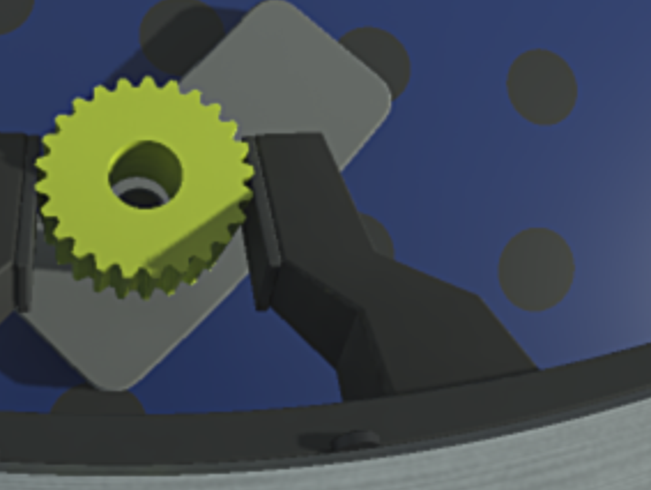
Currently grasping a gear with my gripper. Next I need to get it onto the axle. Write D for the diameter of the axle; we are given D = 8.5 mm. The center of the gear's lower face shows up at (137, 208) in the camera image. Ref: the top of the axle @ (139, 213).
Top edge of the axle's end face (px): (138, 192)
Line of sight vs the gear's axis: 16°
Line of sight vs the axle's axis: 10°
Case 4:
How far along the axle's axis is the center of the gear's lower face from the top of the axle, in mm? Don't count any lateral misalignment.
Can't tell exactly from nearly end-on: about 0 to 8 mm. A side view would help.
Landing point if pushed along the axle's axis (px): (135, 213)
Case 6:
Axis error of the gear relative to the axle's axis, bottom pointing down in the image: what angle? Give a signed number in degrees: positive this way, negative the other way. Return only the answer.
6
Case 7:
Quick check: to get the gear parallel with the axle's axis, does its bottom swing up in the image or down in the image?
Up
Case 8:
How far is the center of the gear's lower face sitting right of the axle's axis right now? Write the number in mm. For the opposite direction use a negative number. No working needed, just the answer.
-1
